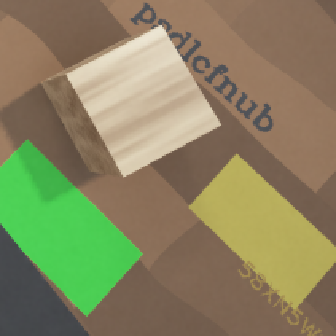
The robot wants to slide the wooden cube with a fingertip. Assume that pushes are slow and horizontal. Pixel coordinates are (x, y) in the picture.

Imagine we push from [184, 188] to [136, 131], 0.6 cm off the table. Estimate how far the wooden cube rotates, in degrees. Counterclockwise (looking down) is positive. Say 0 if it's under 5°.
0
